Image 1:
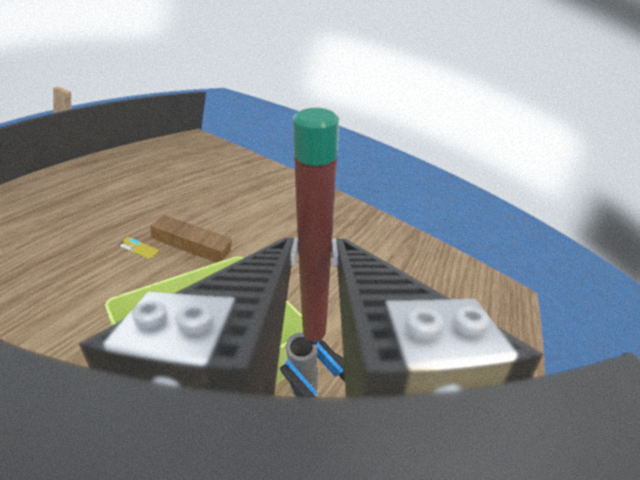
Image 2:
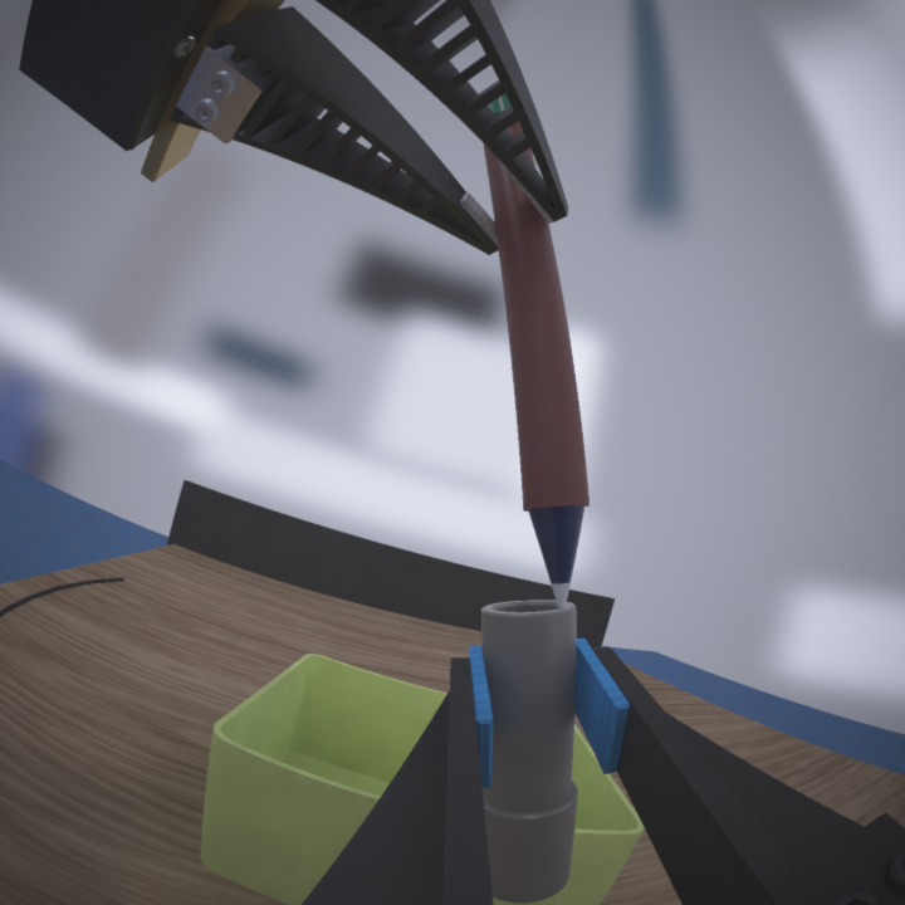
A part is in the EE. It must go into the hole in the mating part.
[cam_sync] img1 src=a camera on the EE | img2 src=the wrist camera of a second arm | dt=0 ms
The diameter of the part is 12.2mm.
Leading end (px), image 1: (314,345)
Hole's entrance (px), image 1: (301,345)
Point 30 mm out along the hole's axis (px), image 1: (300,318)
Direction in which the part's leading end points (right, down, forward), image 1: [-0.02, 0.70, 0.72]
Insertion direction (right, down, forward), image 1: [-0.03, 0.71, 0.70]
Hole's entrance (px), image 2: (528,606)
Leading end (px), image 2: (561,607)
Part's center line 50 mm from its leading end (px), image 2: (540,344)
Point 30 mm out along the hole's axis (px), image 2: (522,450)
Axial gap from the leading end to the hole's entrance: 0.2 mm
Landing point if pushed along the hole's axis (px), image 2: (561,607)
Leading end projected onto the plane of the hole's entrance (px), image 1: (314,345)

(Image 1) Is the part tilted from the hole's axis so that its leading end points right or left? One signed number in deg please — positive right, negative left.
0.6

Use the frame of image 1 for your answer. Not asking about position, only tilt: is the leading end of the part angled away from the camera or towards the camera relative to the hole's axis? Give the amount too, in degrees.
Away, 1.3°
